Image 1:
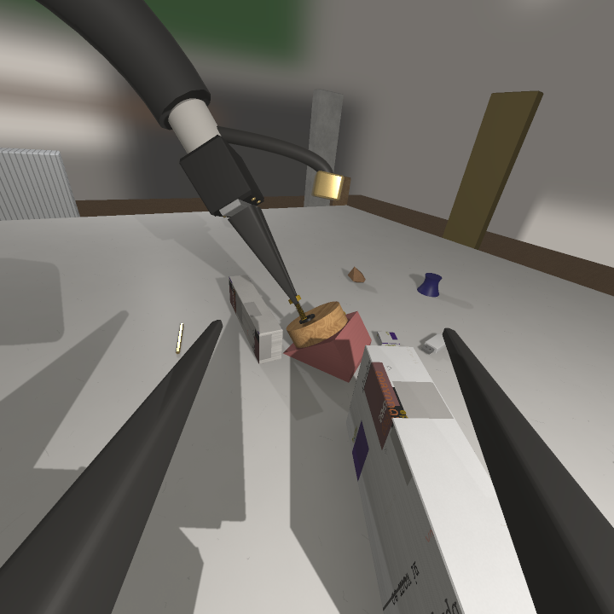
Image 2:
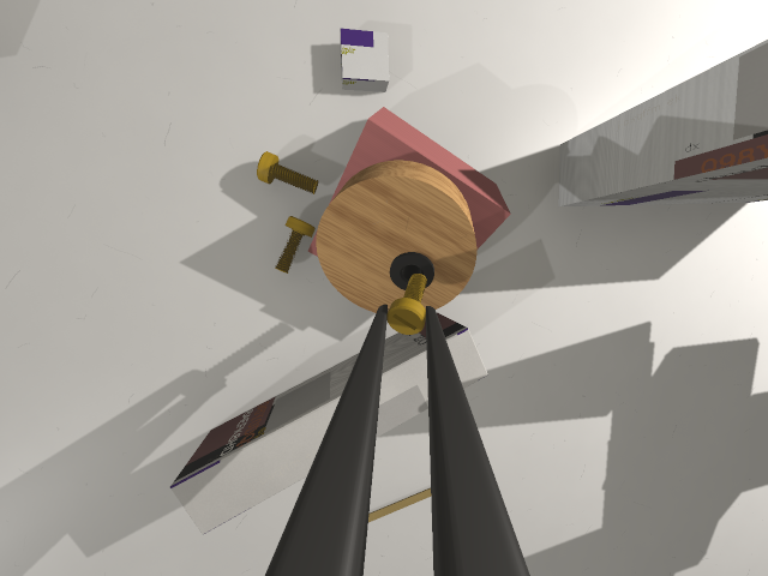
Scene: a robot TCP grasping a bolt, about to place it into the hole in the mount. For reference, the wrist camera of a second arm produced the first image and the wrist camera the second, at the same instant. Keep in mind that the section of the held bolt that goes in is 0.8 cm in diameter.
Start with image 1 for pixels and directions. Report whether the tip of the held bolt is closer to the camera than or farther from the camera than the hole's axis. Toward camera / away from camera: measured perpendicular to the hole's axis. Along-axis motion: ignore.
closer
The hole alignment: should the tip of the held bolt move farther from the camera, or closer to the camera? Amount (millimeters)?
farther, 2.9 mm
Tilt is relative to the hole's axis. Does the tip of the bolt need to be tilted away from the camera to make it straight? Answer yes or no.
yes
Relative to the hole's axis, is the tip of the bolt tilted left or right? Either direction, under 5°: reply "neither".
neither
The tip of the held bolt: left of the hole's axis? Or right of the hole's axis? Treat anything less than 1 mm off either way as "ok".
left
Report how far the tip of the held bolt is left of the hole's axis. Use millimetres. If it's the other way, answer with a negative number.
+3.1
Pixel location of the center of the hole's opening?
[306, 317]
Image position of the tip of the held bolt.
[304, 319]
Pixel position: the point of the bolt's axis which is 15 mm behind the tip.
[298, 307]
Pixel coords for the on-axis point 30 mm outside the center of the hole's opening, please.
[295, 296]
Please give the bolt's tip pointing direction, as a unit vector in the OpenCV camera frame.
[0.44, 0.90, 0.06]
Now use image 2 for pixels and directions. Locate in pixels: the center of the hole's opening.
[411, 274]
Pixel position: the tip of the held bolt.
[418, 279]
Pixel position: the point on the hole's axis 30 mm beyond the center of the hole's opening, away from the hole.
[405, 318]
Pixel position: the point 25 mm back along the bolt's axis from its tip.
[407, 315]
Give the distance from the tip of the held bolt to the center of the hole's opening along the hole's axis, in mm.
0.6 mm
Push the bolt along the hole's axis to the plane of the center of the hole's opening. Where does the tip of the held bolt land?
[418, 279]
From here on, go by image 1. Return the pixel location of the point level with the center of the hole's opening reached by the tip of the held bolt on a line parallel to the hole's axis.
[304, 319]
